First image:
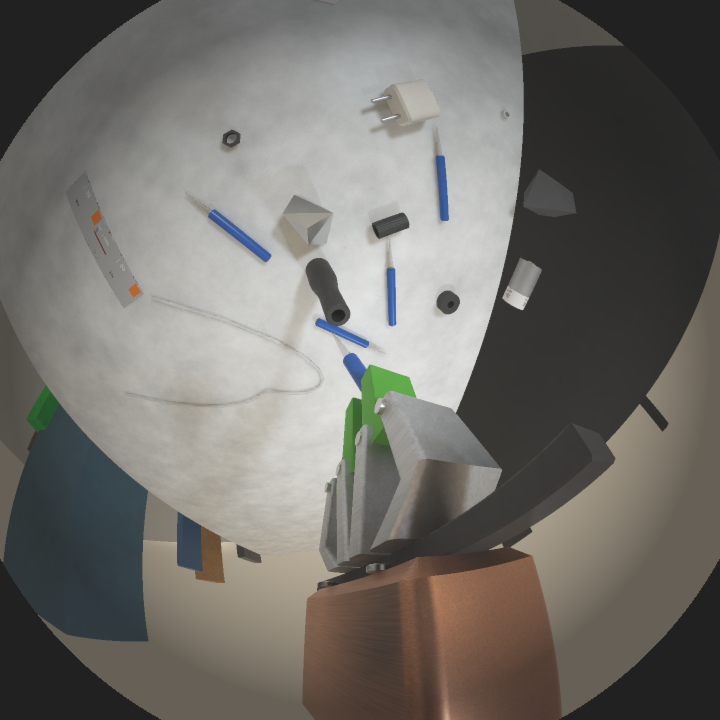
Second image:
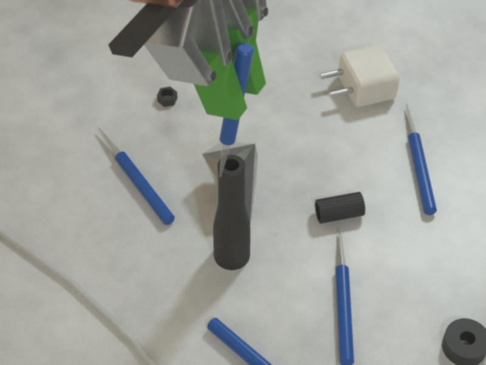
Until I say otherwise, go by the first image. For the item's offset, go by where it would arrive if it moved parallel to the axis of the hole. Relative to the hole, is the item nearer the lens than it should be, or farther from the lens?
Farther
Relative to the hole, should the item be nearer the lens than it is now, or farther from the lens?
Nearer
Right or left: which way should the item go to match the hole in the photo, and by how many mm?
Right, 7.4 mm
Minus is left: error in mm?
-7.4 mm
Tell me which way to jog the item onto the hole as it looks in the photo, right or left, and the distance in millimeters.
Right, 7.4 millimeters
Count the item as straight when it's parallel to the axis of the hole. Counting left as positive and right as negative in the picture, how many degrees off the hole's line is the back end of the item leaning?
-8°
